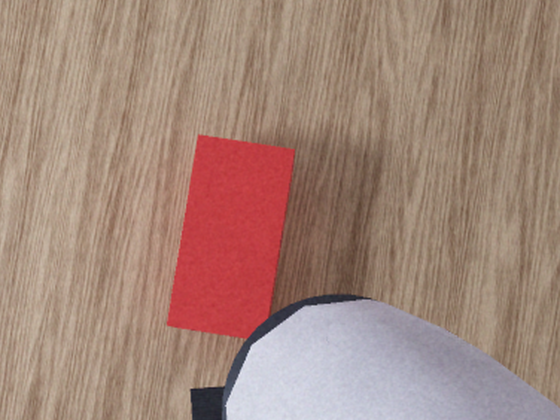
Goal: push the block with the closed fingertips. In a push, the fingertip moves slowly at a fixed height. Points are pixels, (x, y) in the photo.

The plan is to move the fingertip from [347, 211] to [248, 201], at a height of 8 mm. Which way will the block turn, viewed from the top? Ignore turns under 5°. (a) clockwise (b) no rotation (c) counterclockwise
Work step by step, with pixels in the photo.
In the photo, it goes mostly left.
The center of mass is at [233, 241].
The push's line passes above the center of mass.
Pushing left, above the center of mass, turns it counterclockwise.
Answer: c
